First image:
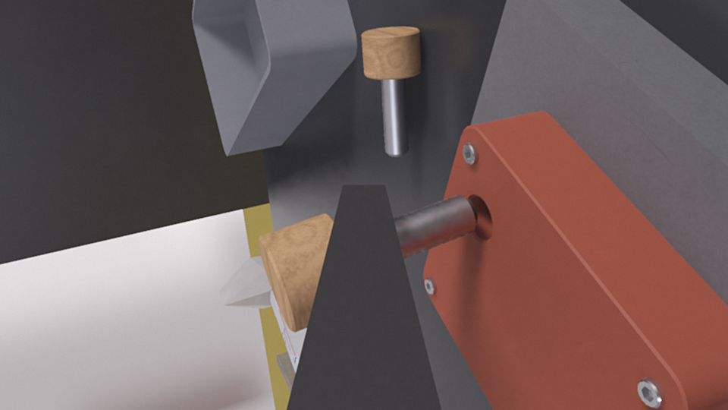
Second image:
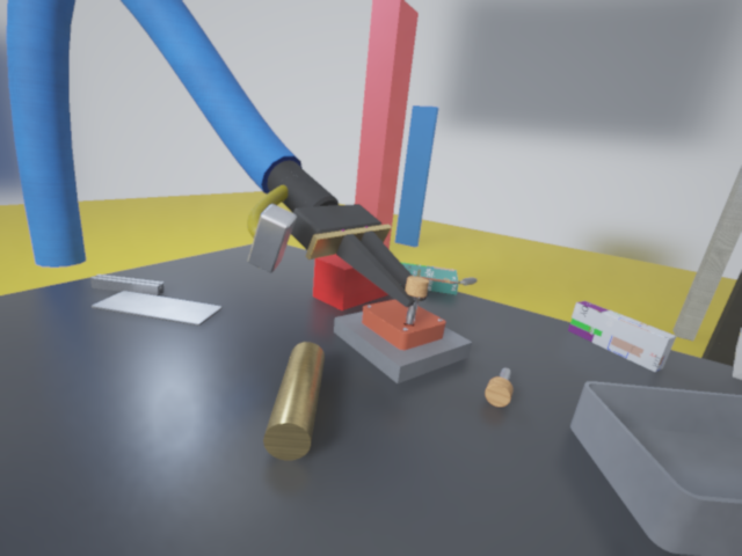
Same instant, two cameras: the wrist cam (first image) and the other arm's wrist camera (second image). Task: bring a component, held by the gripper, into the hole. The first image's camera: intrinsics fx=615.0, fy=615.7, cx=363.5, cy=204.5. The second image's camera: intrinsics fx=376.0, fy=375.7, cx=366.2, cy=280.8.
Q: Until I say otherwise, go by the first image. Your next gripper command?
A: Swing the component's back end 5° toward the top of the picture and 4° nearer to the camera, pivoting on its tip. Shift the component 1.9 mm toward the bottom of the picture. Then push it straight in.
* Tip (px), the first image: (470, 211)
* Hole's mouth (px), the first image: (478, 218)
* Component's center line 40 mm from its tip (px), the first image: (284, 281)
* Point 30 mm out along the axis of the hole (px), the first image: (341, 255)
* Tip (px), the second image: (409, 323)
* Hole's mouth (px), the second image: (409, 324)
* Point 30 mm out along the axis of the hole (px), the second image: (413, 293)
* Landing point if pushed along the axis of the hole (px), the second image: (409, 325)
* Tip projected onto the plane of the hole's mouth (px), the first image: (476, 209)
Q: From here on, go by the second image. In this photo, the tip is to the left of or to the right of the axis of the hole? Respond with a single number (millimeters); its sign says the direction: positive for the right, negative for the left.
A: 0.1
